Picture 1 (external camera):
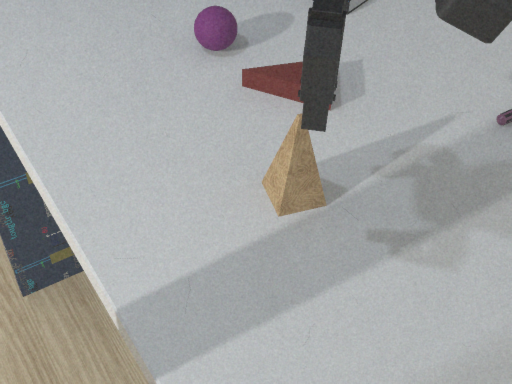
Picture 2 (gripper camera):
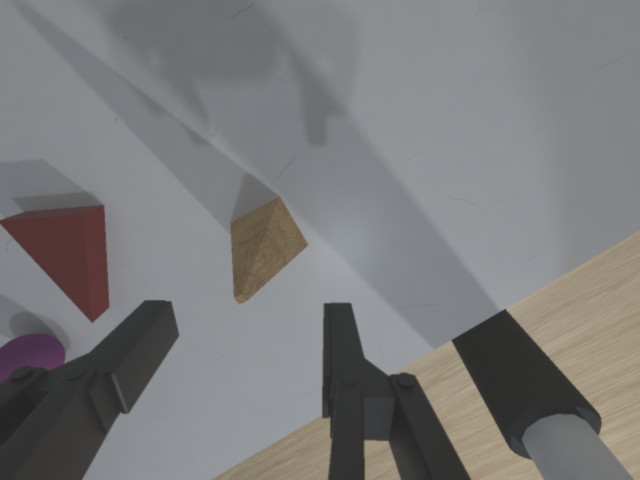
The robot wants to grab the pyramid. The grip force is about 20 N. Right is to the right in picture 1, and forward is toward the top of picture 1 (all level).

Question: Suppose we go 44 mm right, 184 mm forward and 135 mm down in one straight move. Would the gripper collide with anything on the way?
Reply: Yes
